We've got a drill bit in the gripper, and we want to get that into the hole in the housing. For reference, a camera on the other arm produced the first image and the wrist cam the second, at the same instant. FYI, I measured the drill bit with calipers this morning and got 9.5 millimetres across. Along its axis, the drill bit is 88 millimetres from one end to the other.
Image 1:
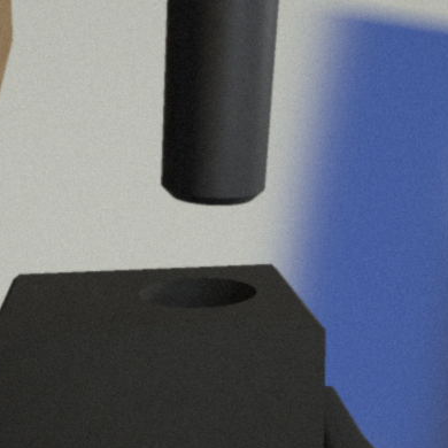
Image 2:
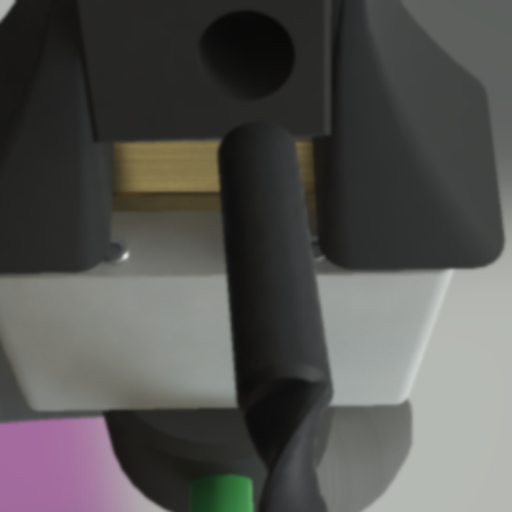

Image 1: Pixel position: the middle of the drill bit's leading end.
x=212, y=195
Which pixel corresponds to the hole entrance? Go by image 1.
x=197, y=291
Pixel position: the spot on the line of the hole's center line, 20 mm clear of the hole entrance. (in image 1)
x=194, y=90
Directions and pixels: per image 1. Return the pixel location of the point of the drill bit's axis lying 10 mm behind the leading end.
x=218, y=84
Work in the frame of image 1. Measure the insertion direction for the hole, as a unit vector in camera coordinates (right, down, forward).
[0.03, 0.97, 0.25]
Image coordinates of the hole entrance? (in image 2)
x=246, y=56
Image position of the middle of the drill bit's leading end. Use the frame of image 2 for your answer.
x=256, y=149
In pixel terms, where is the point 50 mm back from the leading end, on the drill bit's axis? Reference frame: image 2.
x=295, y=489
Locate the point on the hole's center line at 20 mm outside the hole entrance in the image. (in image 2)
x=247, y=145
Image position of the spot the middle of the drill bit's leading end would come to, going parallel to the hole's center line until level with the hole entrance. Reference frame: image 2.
x=255, y=103
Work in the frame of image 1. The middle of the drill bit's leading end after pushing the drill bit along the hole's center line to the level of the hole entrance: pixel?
x=213, y=308
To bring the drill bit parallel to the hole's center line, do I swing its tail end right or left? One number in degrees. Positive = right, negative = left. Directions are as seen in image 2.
-3
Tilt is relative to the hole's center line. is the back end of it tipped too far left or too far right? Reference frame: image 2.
right
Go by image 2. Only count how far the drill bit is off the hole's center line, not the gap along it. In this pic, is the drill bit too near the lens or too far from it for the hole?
Too far
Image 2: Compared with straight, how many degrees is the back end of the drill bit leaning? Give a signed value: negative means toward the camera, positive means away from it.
+5°
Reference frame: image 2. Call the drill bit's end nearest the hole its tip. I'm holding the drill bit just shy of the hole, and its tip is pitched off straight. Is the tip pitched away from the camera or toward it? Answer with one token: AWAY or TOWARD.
TOWARD
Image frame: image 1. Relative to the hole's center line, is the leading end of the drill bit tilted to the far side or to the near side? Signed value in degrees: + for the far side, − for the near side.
5
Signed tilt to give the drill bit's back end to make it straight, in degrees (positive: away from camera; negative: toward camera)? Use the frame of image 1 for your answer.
+5°
